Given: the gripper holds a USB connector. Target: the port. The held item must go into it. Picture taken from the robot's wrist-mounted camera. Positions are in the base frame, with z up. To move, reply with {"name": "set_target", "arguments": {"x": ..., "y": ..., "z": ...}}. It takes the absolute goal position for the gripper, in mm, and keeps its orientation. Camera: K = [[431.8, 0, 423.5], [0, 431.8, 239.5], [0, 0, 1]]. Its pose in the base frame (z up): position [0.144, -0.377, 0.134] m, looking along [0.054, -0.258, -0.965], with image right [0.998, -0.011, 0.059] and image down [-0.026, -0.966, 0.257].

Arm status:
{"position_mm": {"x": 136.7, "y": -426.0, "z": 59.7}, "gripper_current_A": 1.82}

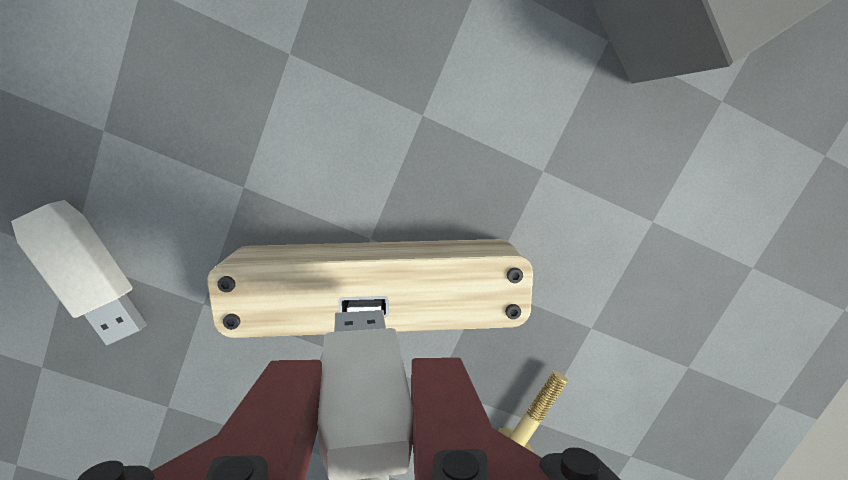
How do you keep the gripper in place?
{"name": "set_target", "arguments": {"x": 136.7, "y": -426.0, "z": 59.7}}

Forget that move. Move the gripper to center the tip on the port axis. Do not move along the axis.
{"name": "set_target", "arguments": {"x": 136.6, "y": -429.3, "z": 59.7}}
